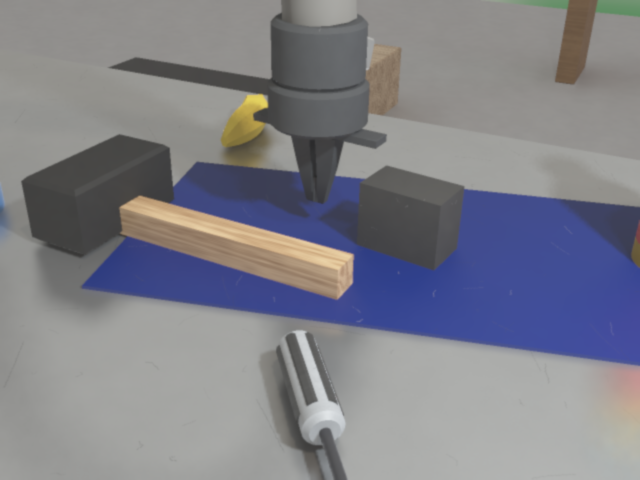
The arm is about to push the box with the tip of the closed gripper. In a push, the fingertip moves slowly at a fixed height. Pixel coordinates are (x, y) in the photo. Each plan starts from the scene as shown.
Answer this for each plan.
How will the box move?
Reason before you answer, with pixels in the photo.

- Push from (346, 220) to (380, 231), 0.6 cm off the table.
Center of mass: (409, 216)
The line of the push goes through the center of mass.
That leaves almost no lever to turn it.
Answer: It slides along with almost no turn.

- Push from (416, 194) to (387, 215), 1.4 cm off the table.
Center of mass: (409, 216)
Looking along the push, its line passes 2.2 cm right of the center of mass.
Pushing on the right turns it counterclockwise.
Answer: It slides, and turns counterclockwise by about 15° (seen from above).

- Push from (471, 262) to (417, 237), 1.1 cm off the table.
Center of mass: (409, 216)
The line of the push goes through the center of mass.
That leaves almost no lever to turn it.
Answer: It slides along with almost no turn.

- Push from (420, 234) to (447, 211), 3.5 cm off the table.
Center of mass: (409, 216)
Looking along the push, its line passes 2.7 cm right of the center of mass.
Pushing on the right turns it counterclockwise.
Answer: It slides, and turns counterclockwise by about 30° (seen from above).

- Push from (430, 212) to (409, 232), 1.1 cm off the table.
Center of mass: (409, 216)
The line of the push goes through the center of mass.
That leaves almost no lever to turn it.
Answer: It slides along with almost no turn.
